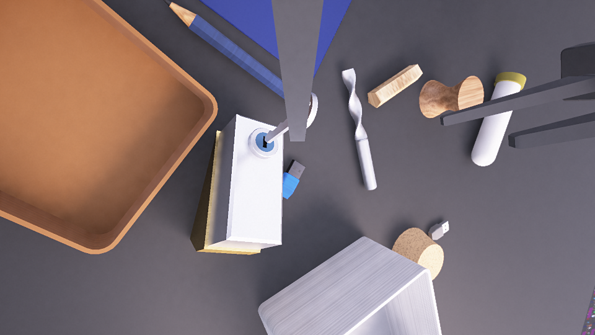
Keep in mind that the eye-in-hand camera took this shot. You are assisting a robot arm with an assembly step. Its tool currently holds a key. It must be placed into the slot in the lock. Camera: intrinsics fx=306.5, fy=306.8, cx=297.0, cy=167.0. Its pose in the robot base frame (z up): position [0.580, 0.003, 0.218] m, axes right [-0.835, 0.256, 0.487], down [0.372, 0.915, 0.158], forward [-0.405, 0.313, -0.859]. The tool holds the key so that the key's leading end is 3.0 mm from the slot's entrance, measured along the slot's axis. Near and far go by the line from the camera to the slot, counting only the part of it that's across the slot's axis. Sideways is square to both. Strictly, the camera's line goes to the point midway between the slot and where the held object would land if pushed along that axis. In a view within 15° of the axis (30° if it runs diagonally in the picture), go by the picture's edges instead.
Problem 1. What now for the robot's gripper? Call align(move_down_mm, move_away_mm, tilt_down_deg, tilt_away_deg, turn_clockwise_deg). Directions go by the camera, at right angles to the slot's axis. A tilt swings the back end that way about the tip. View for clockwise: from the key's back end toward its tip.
align(0.8, 0.2, -1, 1, 0)

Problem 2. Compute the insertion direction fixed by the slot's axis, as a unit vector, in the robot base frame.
[0.26, 0.38, -0.89]

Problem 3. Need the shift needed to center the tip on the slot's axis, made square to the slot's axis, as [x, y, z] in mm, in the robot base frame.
[-0.4, 0.7, 0.2]

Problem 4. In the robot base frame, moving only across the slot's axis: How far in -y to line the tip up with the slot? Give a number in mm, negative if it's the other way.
-0.7

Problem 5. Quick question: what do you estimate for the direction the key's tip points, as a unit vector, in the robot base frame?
[0.25, 0.37, -0.90]

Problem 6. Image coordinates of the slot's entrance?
[265, 142]

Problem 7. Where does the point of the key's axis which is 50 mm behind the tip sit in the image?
[314, 102]

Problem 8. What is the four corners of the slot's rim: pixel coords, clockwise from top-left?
[263, 135], [267, 137], [266, 148], [262, 147]

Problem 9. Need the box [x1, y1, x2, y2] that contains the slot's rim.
[262, 135, 267, 148]

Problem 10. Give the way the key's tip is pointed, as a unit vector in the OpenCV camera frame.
[-0.55, 0.29, 0.79]

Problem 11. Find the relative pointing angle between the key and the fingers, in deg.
33°

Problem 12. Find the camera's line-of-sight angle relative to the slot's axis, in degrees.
36°

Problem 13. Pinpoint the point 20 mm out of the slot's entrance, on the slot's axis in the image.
[281, 129]

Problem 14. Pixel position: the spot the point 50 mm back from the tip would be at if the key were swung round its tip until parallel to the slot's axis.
[314, 100]
